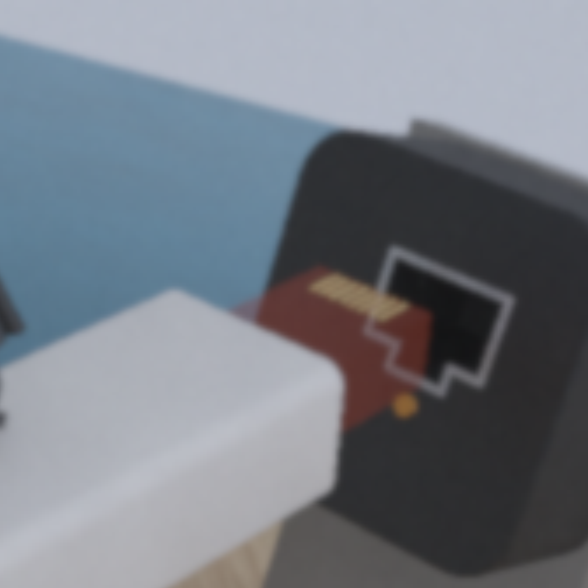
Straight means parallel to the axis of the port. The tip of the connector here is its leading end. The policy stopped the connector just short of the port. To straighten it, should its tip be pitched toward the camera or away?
Its tip should be pitched away from the camera.

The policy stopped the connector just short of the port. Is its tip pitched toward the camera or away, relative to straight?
Its tip is pitched toward the camera.

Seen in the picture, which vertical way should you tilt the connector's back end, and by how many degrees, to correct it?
Up, 18°

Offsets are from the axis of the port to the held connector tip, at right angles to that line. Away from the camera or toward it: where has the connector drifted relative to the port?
Toward it

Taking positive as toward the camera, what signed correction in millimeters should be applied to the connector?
-1.3 mm

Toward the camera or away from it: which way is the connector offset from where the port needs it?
Toward
